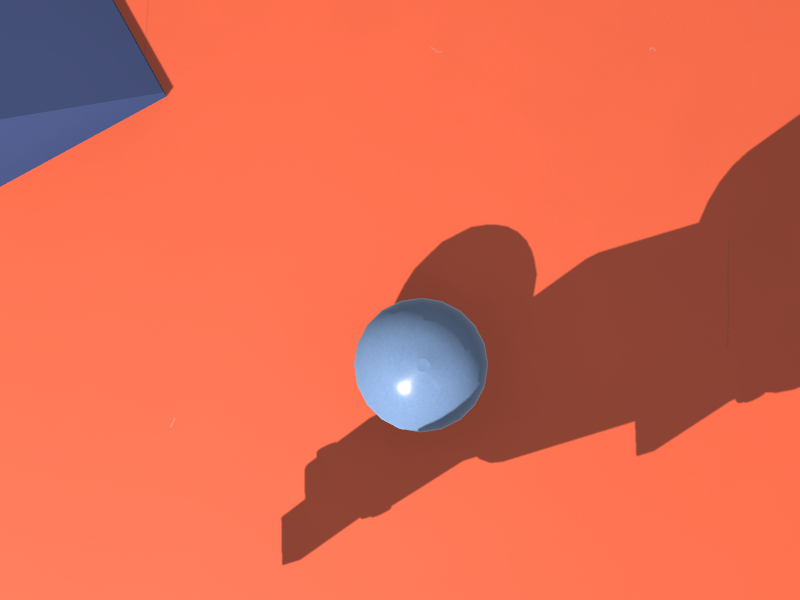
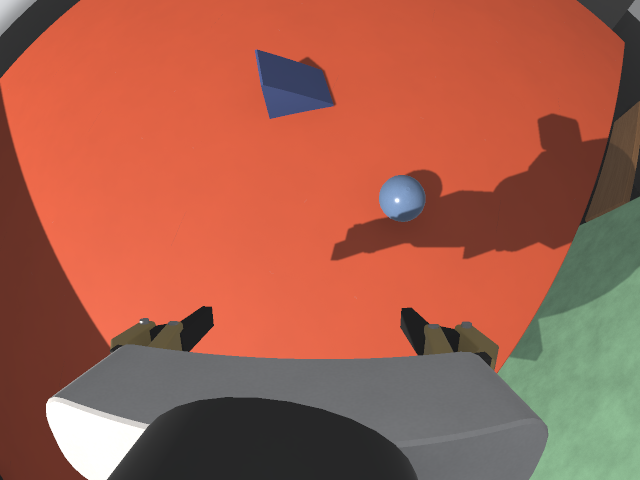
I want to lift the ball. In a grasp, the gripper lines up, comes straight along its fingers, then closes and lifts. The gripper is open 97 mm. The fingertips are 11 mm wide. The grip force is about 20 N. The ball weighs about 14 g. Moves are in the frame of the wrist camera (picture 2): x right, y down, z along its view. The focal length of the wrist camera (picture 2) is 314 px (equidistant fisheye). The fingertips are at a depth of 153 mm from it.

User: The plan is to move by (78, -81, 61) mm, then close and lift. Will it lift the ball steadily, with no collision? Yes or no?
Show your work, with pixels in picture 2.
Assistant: Open fingertips: (351, 181) and (477, 185)
Their height above the table: 36 mm
Way in: clear.
The fingers overlap it by 2 mm from their tips.
They meet a corner or a slope.
That's too steep for friction to hold.
Answer: No
